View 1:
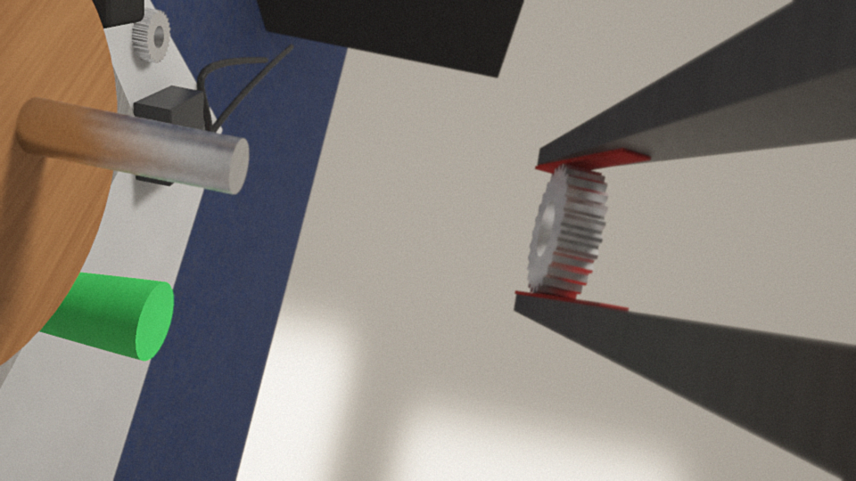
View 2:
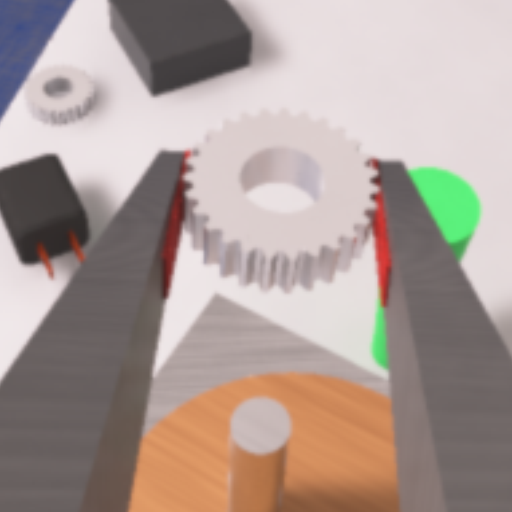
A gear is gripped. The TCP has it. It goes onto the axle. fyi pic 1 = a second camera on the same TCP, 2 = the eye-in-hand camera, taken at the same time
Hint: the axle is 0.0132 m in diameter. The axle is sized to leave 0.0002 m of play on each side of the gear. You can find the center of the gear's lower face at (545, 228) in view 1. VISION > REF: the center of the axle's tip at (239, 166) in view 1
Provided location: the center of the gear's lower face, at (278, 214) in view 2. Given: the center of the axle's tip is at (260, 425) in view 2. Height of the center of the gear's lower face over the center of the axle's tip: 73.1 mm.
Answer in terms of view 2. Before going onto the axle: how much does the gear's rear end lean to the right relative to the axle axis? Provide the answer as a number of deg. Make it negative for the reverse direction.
1

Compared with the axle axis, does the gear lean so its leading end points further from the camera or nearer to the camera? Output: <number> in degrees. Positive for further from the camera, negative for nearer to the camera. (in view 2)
-1

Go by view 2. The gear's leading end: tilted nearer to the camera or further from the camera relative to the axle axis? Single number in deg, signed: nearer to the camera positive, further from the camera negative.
1

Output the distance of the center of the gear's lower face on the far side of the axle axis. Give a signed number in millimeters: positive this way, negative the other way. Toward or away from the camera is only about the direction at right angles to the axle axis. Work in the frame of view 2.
1.0

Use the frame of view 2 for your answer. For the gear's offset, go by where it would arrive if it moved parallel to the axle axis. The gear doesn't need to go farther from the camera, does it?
No, it doesn't.
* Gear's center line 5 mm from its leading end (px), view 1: (566, 233)
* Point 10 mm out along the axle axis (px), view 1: (281, 174)
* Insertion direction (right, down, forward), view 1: [-0.98, -0.19, -0.02]
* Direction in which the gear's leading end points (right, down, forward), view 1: [-0.98, -0.22, -0.03]
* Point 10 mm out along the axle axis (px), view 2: (262, 403)
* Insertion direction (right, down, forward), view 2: [-0.10, 0.67, 0.74]
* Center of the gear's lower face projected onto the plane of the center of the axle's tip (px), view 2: (261, 420)
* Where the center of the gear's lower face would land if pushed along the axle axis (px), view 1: (240, 167)

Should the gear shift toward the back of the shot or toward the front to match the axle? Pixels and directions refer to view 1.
Toward the front
